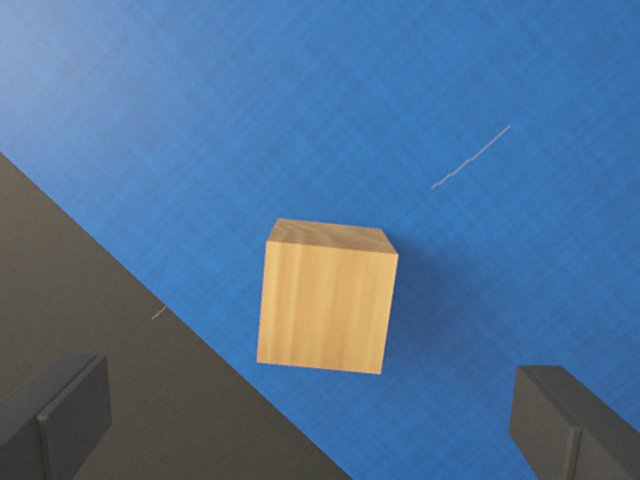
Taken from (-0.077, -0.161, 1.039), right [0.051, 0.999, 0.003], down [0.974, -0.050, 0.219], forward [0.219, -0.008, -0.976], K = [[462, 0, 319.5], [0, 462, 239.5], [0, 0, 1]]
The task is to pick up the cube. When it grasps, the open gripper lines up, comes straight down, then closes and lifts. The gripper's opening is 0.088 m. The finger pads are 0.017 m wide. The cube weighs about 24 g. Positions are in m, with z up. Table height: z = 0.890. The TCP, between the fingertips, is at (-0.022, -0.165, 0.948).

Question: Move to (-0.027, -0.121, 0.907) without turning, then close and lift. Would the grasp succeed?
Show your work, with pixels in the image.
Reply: Open fingertips: (312, 296) and (602, 303)
Their height above the table: 0.017 m
Way in: a finger hits the cube at (309, 343).
Answer: No.

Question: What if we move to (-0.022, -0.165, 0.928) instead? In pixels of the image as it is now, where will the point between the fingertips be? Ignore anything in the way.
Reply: (312, 353)

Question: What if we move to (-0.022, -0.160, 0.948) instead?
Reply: (334, 393)

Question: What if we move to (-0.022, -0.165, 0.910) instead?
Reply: (313, 325)
